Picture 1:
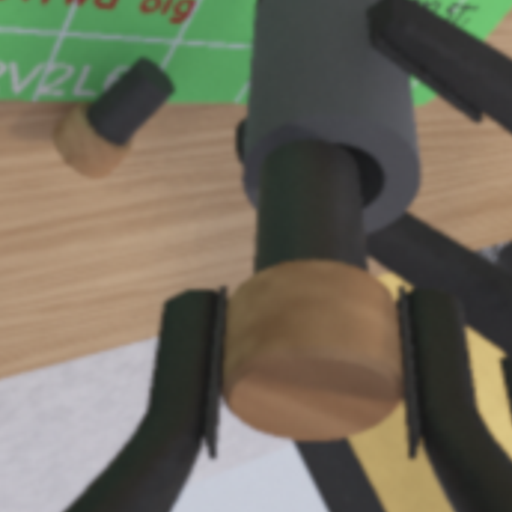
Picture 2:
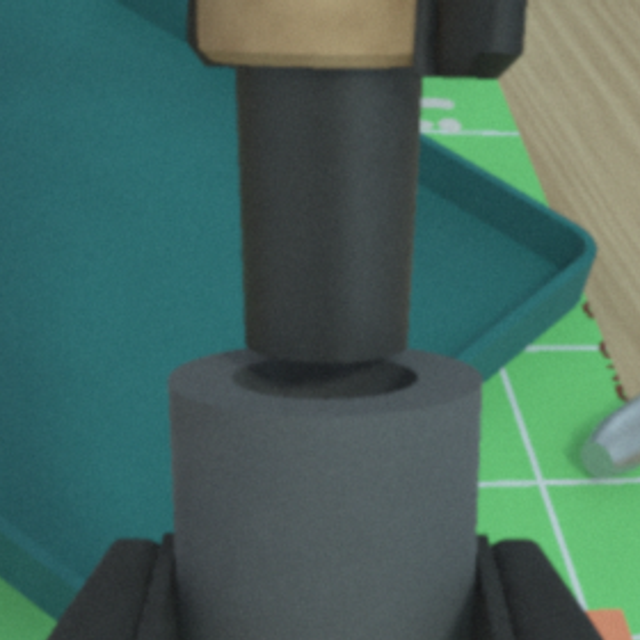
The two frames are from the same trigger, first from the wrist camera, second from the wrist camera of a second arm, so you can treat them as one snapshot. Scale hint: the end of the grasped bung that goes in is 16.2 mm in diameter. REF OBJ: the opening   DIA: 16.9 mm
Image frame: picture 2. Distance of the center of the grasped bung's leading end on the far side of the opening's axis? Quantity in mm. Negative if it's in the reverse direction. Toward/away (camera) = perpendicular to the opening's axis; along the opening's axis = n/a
5.0
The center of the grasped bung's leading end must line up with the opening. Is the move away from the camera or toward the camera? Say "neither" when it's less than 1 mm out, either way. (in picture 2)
Toward
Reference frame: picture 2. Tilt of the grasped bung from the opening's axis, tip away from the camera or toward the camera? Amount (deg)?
1 deg away
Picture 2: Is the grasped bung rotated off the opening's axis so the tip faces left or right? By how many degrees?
1 deg left
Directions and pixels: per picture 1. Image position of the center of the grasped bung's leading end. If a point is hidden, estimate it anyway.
x=308, y=175
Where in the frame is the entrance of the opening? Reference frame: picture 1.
x=331, y=181
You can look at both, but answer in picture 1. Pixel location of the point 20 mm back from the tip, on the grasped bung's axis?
x=310, y=279
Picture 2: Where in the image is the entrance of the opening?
x=325, y=376
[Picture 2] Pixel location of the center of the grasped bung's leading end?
x=326, y=343
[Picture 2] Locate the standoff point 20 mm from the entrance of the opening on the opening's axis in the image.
x=325, y=145
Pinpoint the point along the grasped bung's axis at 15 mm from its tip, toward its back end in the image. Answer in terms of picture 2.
x=328, y=176
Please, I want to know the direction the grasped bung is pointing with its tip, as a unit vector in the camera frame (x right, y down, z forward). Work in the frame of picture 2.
[-0.01, 0.92, 0.40]
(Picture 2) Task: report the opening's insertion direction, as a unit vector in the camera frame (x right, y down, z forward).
[0.00, 0.92, 0.38]
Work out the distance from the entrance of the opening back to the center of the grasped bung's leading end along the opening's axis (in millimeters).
2.0
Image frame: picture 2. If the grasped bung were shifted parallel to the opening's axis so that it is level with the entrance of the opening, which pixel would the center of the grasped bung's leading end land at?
x=326, y=363
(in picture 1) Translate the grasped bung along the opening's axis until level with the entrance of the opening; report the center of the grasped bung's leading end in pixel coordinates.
x=308, y=166
